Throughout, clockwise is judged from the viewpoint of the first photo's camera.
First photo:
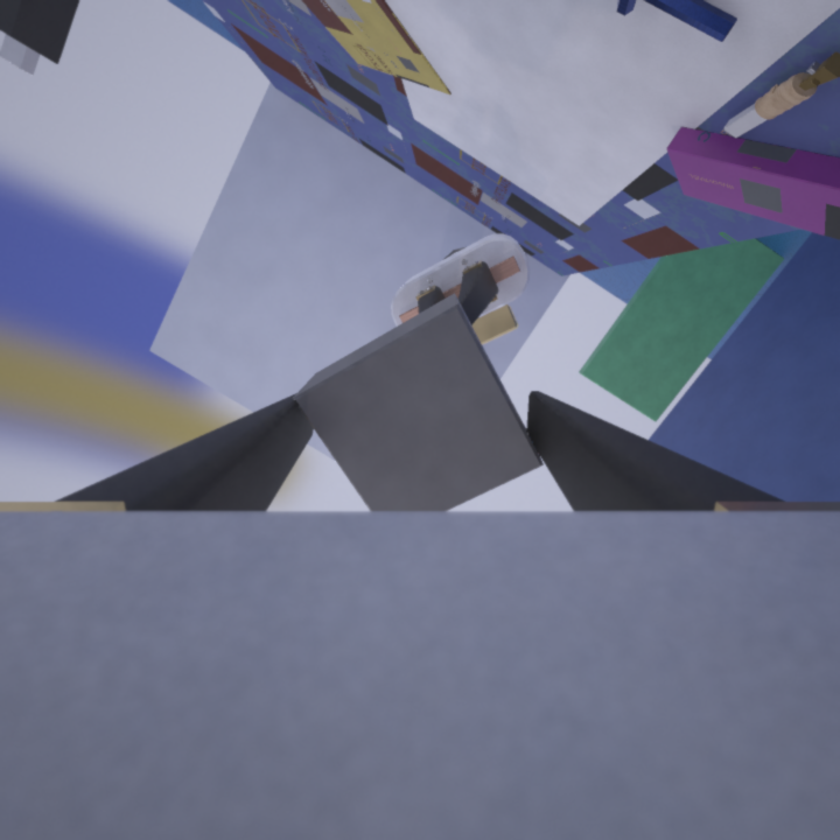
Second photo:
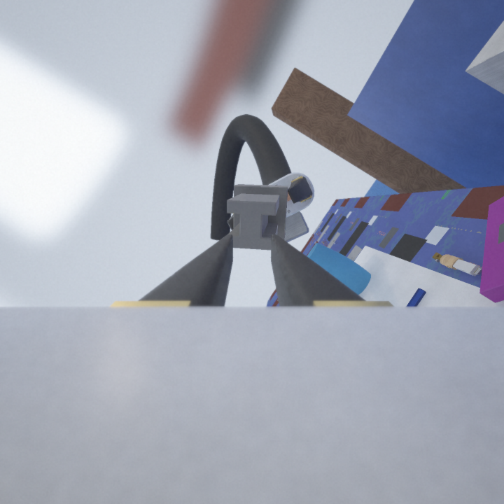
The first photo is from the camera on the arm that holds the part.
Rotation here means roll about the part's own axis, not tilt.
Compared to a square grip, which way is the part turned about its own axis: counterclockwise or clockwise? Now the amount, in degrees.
counterclockwise, 30°
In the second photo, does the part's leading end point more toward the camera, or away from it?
toward
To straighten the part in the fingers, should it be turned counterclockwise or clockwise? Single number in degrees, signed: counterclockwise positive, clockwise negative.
-30
